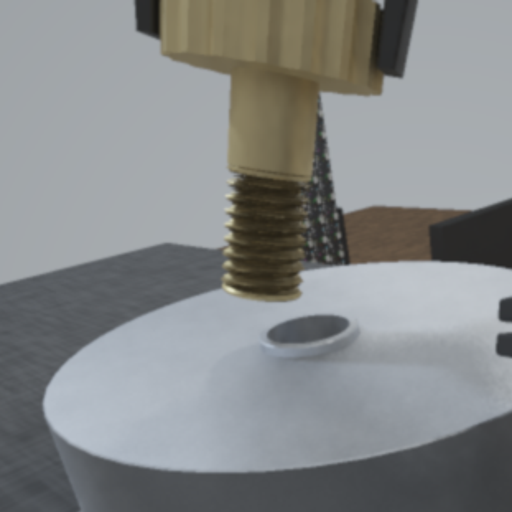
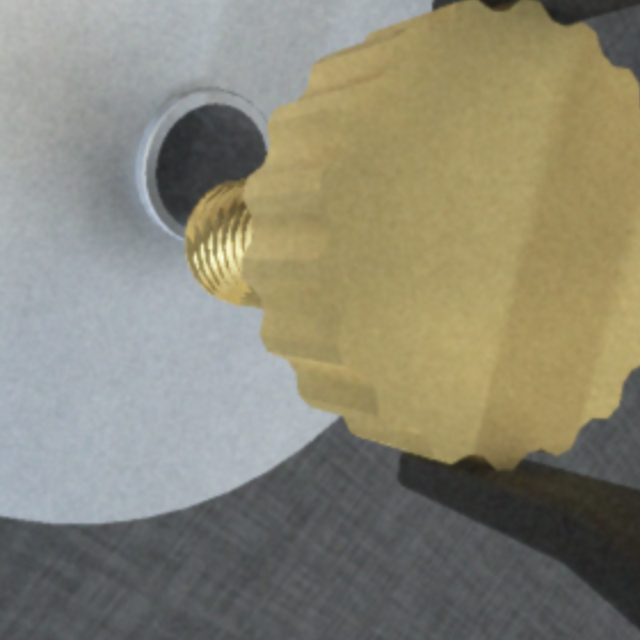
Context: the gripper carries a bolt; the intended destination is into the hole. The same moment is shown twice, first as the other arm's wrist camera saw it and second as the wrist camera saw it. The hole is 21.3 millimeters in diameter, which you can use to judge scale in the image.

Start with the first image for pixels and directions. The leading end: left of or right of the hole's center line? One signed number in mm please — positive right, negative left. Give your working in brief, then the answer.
Leading end at (262, 293), hole at (308, 328)
Gap along the axis ≈ 10.1 mm
Pushed straight in, it lands at (270, 331)
Its miss has a component of 38.4 px left
Scale that way ≈ 3.97 px/mm
Offset = 38.4 / 3.97 = 9.7 mm
So: -9.7
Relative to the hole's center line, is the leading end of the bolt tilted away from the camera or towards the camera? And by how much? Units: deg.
2 degrees towards
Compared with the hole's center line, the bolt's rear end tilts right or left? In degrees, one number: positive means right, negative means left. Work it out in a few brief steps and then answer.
Leading end at (262, 293)
50 mm back along its center line: (276, 72)
If it were straight, that would be at (215, 68)
The difference has a component of 59.2 px right
At about 4.64 px/mm, that's 59.2 / 4.64 = 12.8 mm
Its rear end leans asin(12.8 / 50) = 15° that way, so its leading end points left
So: 15
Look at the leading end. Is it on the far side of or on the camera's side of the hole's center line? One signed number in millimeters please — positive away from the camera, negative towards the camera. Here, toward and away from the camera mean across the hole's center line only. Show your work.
The first image: leading end at (262, 293), hole at (308, 328)
The second image: leading end at (238, 243), hole at (213, 169)
Let g be the gap along the axis, d the offset away from the first image's camera, and s the offset to the right in the first image
s ≈ -9.7 mm
In the first image it looks 10.4 mm out along the axis: 0.95 g + 0.31 d + 0.01 s = 10.4
In the second image it looks 7.3 mm out along the axis: 0.53 g - 0.73 d - 0.43 s = 7.3
Solving: g = 10.1 mm, d = 3.0 mm
So: 3.0
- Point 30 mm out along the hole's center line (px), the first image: (287, 207)
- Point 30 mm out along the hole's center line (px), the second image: (321, 205)
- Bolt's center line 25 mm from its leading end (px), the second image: (319, 242)
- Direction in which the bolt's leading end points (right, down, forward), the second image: [-0.49, -0.08, 0.87]
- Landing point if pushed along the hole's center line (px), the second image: (207, 229)
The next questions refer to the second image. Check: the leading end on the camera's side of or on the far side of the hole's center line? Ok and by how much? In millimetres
2.9 mm to the far side
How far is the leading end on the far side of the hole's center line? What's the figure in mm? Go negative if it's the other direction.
2.9
